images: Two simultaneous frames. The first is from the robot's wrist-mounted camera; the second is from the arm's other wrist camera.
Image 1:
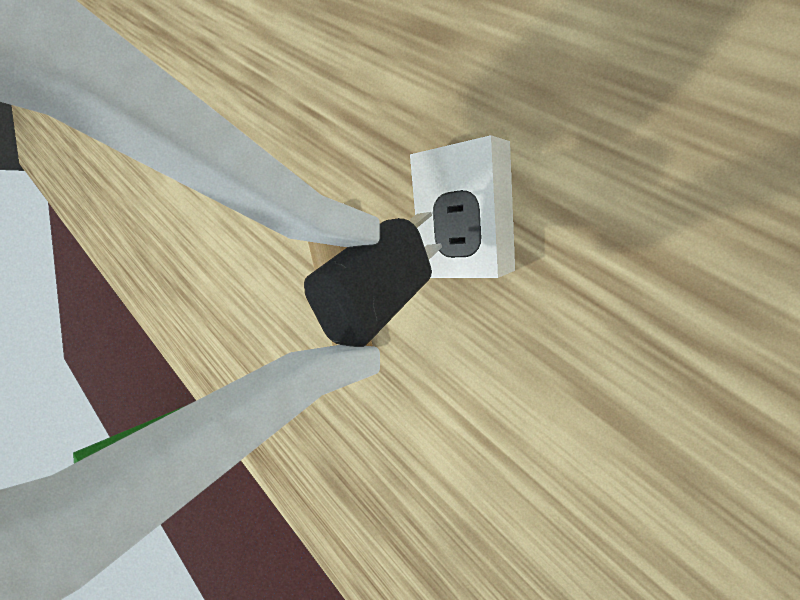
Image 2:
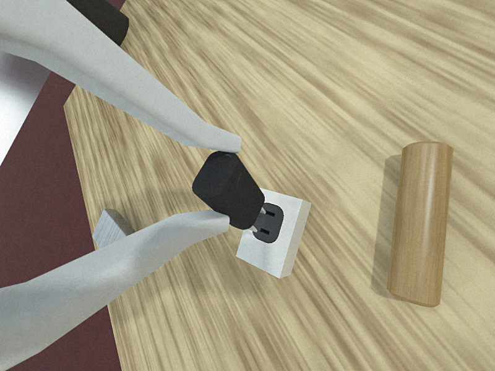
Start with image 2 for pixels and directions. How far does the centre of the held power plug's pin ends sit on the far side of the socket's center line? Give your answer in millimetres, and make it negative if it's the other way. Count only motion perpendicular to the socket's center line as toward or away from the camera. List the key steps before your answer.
Image 2: tip at [257, 220], socket at [267, 222]
Image 1: tip at [430, 230], socket at [456, 224]
Let g be the gap along the axis, d the offset away from image 2's camera, and s the offset downward in image 2
s ≈ -0.4 mm
In image 2 it looks 6.3 mm out along the axis: 0.46 g + 0.89 d = 6.3
In image 1 it looks 9.7 mm out along the axis: 0.48 g - 0.86 d + 0.17 s = 9.7
Solving: g = 17.2 mm, d = -1.8 mm
So: -1.8

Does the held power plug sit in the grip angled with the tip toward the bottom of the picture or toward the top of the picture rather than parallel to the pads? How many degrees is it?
Down, 32°

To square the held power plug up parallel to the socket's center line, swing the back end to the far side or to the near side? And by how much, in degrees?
Far side, 6°

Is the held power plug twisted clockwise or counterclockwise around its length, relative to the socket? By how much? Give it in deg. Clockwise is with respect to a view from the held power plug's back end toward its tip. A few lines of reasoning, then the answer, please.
Across its tip, its midline runs from [252, 231] to [261, 210]
Matched to the socket, that would run from [252, 230] to [262, 210]
So it's rolled about 2° counterclockwise
So: Counterclockwise, 2°

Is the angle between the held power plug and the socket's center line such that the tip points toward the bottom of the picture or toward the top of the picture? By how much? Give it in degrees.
Down, 20°

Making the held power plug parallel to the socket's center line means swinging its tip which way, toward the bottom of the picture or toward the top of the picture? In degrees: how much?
Up, 20°

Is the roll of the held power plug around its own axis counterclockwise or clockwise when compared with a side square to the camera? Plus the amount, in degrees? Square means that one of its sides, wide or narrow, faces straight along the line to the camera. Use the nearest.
Counterclockwise, 26°
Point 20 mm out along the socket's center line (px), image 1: [429, 228]
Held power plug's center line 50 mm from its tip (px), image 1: [345, 303]
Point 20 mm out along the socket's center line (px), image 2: [252, 220]
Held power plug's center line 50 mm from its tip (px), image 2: [219, 178]
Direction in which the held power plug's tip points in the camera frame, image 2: [0.38, 0.51, 0.78]
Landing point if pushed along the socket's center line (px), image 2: [269, 222]
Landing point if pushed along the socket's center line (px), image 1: [452, 227]
